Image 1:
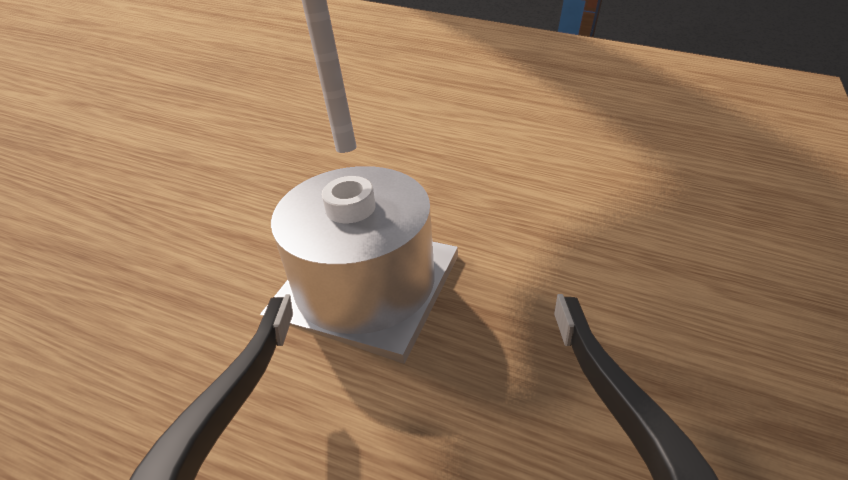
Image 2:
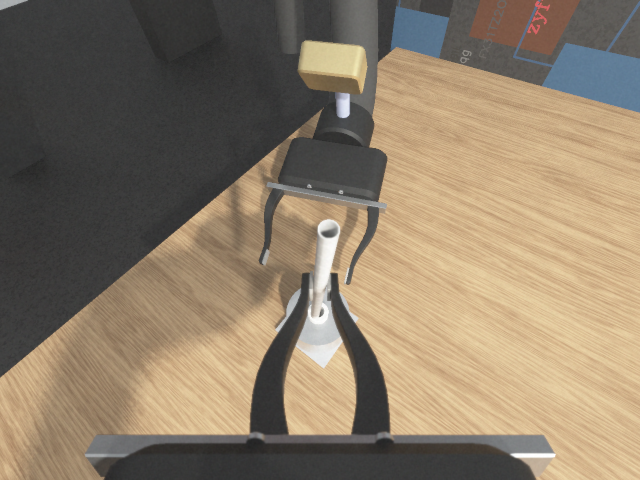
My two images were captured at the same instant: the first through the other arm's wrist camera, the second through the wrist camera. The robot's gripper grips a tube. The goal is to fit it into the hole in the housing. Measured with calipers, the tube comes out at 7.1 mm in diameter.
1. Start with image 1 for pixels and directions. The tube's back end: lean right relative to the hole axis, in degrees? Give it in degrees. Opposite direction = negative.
-2
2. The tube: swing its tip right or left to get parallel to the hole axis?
Left
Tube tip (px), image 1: x=346, y=148
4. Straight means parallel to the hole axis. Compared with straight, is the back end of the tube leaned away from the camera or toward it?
Away from the camera
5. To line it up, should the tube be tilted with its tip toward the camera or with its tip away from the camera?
Tilt it 8° with its tip away from the camera.
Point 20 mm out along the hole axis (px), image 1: x=337, y=138
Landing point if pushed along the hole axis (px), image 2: x=314, y=318
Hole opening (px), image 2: x=318, y=311
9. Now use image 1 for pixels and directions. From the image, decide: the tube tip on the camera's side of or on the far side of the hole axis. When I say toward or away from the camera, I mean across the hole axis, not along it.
Far side
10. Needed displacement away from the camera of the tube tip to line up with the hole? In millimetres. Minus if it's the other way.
-6.7
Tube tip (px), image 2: x=314, y=314
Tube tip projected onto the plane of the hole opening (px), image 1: x=351, y=178
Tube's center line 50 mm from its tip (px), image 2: x=317, y=301
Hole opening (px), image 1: x=347, y=189
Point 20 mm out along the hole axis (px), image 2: x=318, y=303
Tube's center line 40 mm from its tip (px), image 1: x=319, y=24
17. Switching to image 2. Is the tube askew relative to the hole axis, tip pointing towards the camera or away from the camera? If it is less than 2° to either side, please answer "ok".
Away
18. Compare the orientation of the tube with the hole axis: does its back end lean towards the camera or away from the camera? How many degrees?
Towards, 8°
